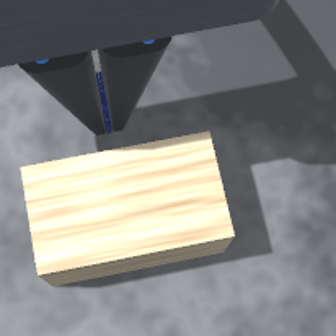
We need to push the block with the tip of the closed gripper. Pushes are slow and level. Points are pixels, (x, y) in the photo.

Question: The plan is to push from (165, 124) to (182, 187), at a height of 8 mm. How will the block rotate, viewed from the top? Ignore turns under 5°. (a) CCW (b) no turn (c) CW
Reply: c

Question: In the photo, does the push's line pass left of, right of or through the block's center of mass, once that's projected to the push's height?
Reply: Right of it

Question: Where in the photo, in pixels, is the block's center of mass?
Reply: (127, 212)

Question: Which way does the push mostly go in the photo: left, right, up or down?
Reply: down
